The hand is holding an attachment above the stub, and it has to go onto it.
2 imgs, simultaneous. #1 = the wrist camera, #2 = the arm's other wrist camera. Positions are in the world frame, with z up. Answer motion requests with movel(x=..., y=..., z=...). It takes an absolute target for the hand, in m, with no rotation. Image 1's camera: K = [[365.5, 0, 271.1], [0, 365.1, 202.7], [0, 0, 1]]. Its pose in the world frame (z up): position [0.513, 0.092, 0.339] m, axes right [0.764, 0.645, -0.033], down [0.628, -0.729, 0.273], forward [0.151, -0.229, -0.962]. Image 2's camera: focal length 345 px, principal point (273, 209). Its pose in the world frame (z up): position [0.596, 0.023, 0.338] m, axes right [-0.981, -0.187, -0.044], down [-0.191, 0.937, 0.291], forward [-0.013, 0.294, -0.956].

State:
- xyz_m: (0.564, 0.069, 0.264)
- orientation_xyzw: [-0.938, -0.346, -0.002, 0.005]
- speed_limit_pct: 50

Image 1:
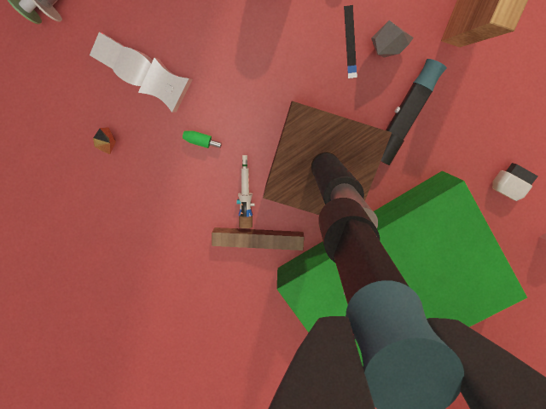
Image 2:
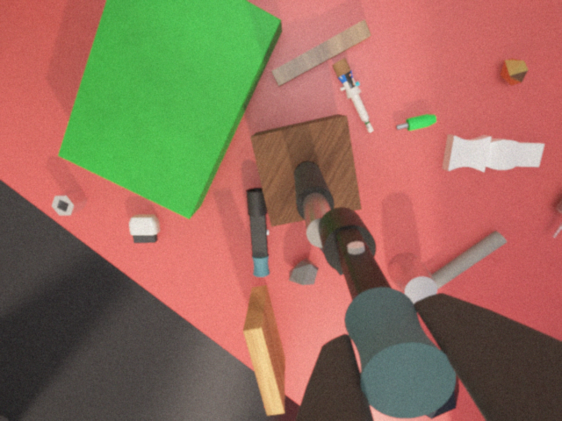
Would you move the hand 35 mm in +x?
movel(x=0.599, y=0.069, z=0.264)

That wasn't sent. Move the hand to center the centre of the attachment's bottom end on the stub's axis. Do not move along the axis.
movel(x=0.571, y=0.073, z=0.264)
